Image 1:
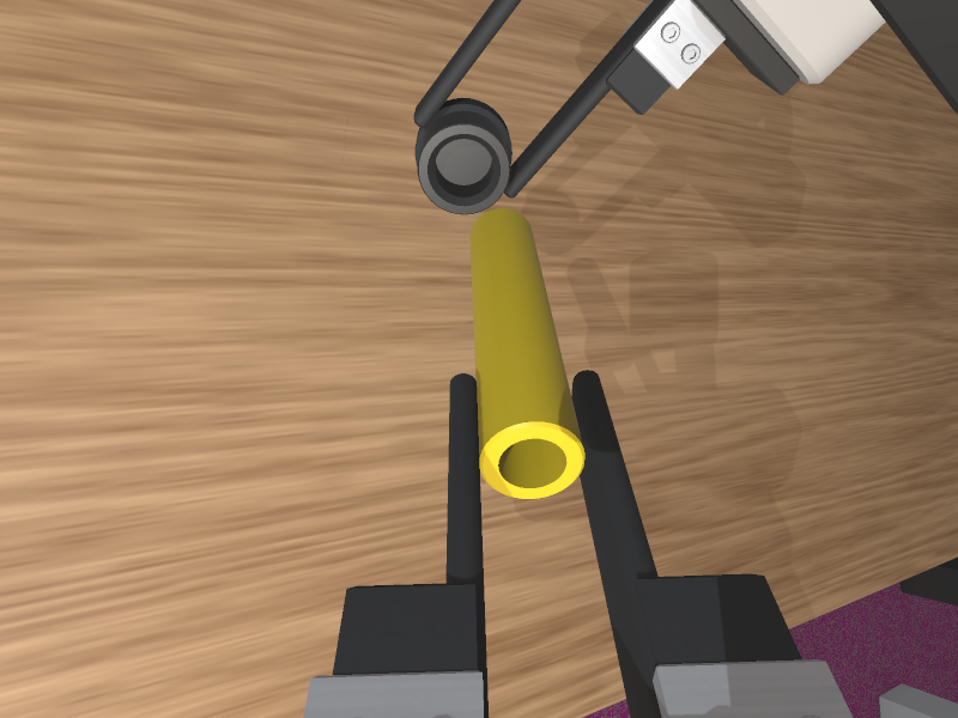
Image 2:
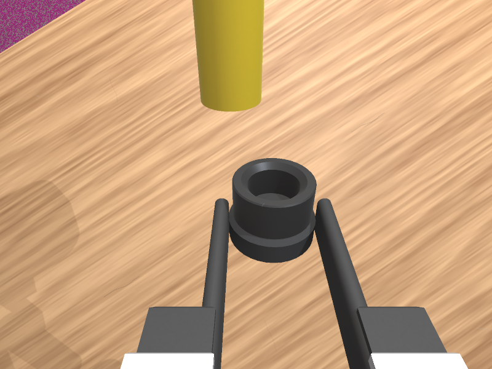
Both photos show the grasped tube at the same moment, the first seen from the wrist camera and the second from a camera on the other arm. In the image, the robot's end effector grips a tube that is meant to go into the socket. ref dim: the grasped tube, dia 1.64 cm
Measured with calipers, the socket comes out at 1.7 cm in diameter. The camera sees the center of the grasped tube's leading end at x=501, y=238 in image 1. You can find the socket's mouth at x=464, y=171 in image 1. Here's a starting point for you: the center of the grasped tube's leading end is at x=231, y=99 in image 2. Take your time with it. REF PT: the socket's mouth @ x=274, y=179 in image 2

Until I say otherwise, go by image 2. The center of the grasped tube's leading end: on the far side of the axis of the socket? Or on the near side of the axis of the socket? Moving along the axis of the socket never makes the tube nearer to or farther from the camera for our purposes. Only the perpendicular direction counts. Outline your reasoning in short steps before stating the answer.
Image 2: leading end at x=231, y=99, socket at x=274, y=179
Image 1: leading end at x=501, y=238, socket at x=464, y=171
Let g be the gap along the axis, d the offset away from image 2's camera, and s the offset to the right in image 2
s ≈ -12.9 mm
In image 2 it looks 21.1 mm out along the axis: 0.82 g + 0.58 d + 0.04 s = 21.1
In image 1 it looks 9.3 mm across the axis (right is positive): -0.66 d - 0.75 s = 9.3
Solving: g = 26.0 mm, d = 0.6 mm
Final answer: Far side
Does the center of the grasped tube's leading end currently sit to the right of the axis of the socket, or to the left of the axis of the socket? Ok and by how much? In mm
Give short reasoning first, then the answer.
Leading end at x=231, y=99, socket at x=274, y=179
Gap along the axis ≈ 26.1 mm
Pushed straight in, it lands at x=233, y=177
Its miss has a component of 40.8 px left
Scale that way ≈ 3.16 px/mm
Offset = 40.8 / 3.16 = 12.9 mm
Final answer: 12.9 mm left
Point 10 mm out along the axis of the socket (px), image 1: x=464, y=183
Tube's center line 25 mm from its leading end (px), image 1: x=507, y=284
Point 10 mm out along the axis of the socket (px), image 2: x=275, y=152
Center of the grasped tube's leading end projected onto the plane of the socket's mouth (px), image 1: x=496, y=200
